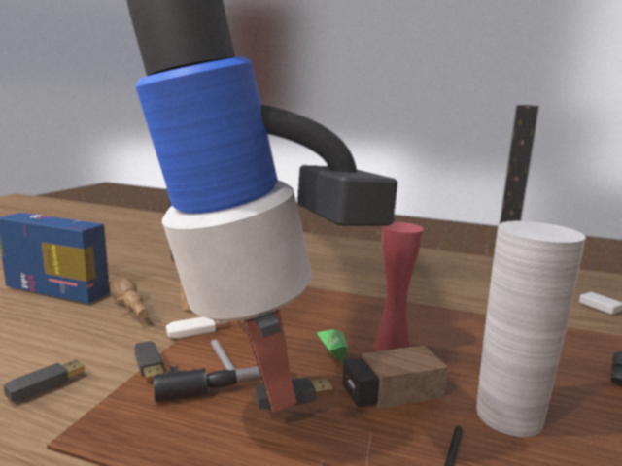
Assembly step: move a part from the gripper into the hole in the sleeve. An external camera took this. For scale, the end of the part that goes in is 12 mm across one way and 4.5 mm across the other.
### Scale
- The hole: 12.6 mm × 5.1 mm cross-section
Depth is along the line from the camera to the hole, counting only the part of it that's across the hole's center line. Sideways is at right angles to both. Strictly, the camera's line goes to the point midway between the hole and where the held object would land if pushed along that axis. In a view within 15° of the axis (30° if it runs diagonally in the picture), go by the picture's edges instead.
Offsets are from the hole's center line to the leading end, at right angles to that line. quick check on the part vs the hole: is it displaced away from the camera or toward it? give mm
toward the camera, 8 mm
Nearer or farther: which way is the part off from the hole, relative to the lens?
Nearer
